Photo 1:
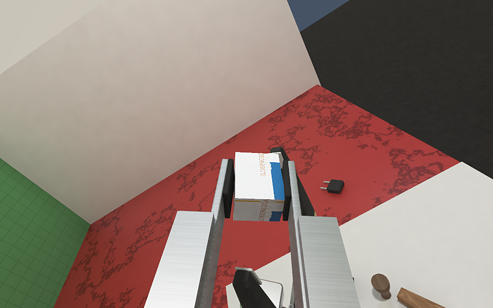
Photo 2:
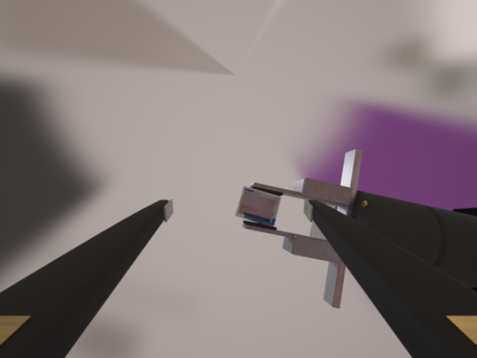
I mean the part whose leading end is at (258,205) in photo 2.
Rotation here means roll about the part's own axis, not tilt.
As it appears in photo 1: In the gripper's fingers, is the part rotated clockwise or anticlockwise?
Anticlockwise
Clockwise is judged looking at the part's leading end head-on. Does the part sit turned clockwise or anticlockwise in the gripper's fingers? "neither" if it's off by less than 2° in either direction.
Clockwise
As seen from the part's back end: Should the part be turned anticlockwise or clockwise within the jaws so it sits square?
Clockwise
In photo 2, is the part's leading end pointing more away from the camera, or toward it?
Toward
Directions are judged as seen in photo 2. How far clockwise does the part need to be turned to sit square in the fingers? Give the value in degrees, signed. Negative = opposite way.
-5
